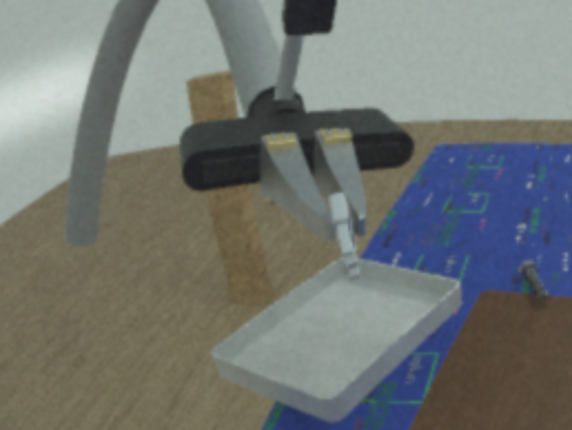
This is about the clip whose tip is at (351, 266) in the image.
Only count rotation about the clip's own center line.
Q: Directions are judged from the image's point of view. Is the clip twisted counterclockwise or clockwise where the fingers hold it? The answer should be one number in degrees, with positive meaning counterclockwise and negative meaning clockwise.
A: 18
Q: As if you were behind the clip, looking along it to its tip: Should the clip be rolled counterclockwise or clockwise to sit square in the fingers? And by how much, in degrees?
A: 18° counterclockwise
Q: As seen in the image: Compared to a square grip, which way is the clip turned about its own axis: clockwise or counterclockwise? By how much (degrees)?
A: 18° counterclockwise
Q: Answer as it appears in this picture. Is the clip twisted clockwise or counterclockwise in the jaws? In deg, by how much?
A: 18° counterclockwise
